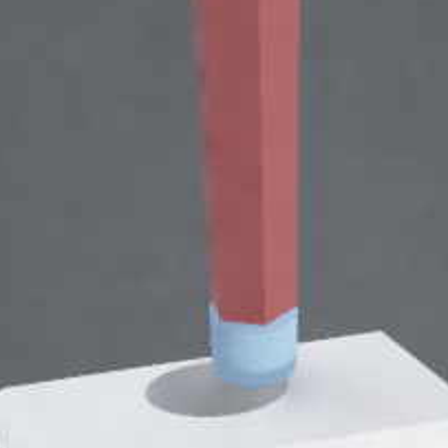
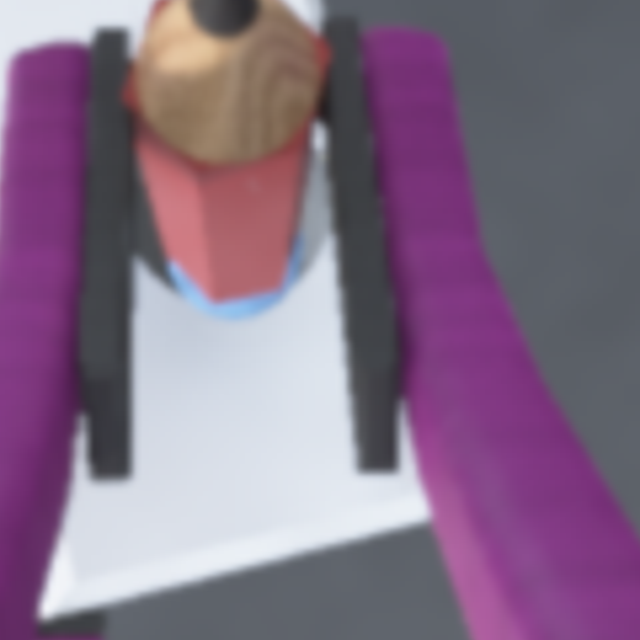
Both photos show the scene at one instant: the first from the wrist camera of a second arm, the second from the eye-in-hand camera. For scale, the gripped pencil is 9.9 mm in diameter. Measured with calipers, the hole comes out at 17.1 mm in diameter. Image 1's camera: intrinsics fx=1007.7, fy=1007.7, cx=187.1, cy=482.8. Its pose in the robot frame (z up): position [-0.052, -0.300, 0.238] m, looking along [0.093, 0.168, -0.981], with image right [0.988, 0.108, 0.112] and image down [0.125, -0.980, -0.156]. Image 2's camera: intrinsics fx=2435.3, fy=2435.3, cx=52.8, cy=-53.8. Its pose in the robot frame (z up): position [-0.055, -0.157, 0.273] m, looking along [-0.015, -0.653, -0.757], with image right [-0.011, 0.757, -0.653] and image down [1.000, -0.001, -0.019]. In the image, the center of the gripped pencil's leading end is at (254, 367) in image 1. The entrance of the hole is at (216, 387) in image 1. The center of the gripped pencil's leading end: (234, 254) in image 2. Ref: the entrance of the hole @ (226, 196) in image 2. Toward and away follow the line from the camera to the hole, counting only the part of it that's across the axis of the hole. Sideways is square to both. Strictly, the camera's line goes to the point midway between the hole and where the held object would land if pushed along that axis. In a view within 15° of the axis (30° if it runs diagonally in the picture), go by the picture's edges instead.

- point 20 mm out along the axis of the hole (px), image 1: (204, 218)
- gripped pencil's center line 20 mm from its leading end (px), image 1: (250, 214)
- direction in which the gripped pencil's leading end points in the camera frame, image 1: [0.07, 0.71, 0.70]
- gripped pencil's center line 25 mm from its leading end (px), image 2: (232, 210)
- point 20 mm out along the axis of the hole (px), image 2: (307, 155)
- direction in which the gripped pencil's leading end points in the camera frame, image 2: [0.08, 0.24, 0.97]
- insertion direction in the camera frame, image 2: [-0.21, 0.24, 0.95]
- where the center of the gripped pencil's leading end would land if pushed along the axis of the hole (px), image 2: (226, 257)
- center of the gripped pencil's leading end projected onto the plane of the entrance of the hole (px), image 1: (255, 385)
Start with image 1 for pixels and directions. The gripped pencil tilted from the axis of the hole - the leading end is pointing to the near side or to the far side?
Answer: far side
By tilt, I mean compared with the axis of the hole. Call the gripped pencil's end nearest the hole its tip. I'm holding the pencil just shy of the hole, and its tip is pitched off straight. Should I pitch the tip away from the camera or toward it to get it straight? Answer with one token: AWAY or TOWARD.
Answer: TOWARD
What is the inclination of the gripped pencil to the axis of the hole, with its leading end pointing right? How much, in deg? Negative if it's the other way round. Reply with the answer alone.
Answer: -1
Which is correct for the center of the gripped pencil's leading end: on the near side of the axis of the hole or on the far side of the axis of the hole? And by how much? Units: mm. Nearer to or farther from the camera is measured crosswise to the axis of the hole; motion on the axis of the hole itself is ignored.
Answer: 0.0 mm
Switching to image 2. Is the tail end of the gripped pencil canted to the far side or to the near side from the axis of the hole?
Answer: near side
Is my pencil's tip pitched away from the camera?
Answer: Yes.
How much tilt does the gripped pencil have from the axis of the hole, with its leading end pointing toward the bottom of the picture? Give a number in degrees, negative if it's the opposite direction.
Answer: 7
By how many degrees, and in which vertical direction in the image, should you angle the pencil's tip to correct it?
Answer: 7° up
